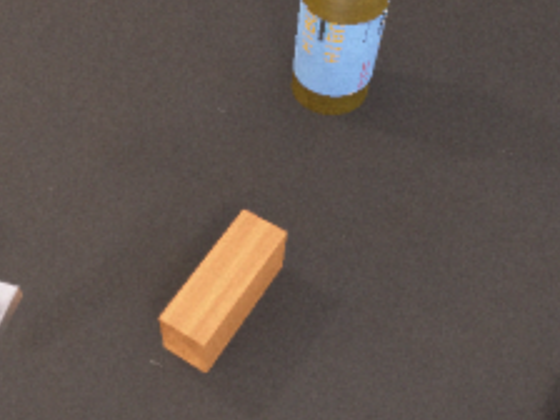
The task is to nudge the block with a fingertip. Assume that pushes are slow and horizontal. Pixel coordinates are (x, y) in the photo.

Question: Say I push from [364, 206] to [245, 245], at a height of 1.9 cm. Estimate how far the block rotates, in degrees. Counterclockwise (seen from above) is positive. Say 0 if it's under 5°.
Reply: 15
